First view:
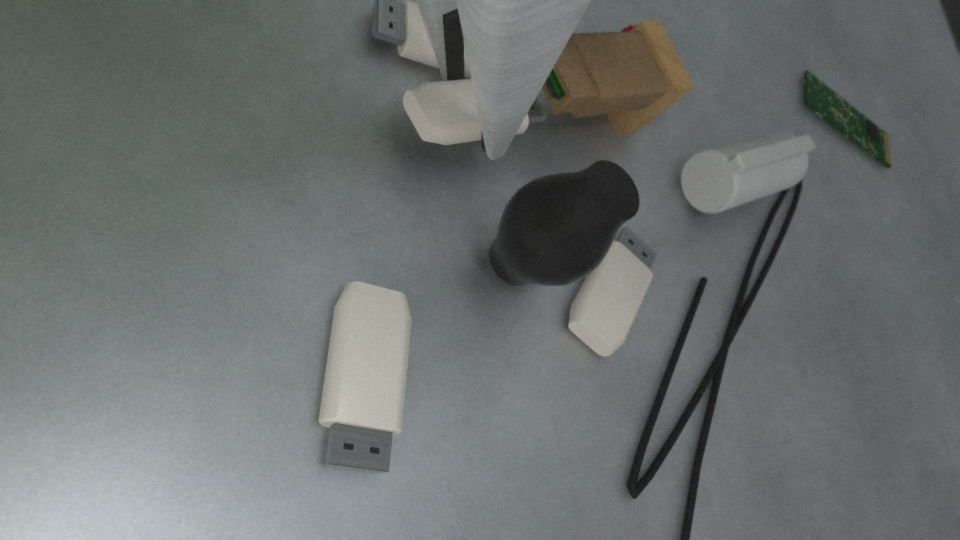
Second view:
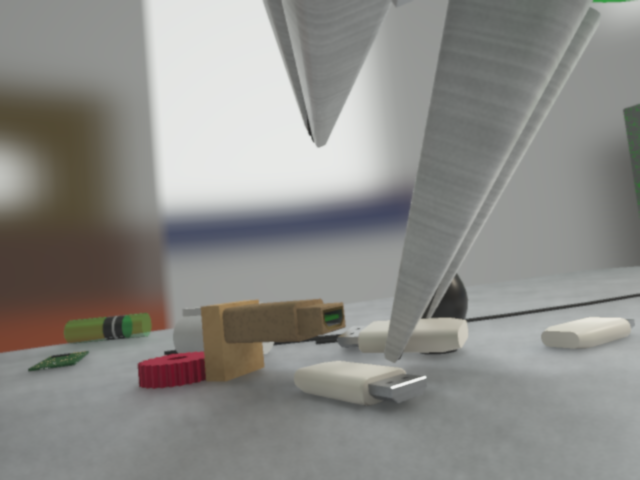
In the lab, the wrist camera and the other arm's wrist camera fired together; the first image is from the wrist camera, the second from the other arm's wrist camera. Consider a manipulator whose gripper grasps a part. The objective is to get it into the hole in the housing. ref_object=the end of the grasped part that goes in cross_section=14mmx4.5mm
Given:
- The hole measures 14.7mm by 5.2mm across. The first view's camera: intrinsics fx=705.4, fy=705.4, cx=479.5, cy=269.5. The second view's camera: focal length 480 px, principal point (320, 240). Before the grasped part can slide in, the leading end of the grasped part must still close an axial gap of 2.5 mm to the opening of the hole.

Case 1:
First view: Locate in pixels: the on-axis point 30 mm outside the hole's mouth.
(472, 85)
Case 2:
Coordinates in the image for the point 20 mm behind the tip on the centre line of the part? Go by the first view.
(483, 108)
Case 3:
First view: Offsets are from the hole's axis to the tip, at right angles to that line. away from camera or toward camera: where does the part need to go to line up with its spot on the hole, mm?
toward camera, 5.4 mm
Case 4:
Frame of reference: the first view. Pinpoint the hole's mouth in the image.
(550, 78)
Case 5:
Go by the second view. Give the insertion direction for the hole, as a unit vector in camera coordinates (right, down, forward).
[-0.88, 0.12, 0.47]
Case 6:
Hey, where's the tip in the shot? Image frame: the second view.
(345, 337)
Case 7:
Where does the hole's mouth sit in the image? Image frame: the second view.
(333, 317)
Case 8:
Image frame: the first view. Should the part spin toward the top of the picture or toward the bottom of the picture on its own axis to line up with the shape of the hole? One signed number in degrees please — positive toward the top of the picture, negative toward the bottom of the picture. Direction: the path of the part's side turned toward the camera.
-8.5
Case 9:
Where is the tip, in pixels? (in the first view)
(533, 102)
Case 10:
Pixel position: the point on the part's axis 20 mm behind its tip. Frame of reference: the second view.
(396, 335)
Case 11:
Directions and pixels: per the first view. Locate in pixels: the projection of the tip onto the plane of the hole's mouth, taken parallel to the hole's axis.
(539, 101)
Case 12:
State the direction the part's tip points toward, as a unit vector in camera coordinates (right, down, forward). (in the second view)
[-0.88, 0.12, 0.47]
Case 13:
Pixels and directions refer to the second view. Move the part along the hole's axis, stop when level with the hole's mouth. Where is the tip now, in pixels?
(339, 337)
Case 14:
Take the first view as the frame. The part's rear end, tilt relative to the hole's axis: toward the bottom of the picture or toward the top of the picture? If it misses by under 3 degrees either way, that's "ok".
ok
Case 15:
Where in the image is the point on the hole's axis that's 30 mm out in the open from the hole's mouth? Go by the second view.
(411, 313)
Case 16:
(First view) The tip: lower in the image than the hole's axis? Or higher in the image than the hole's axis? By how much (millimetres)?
6.5 mm lower
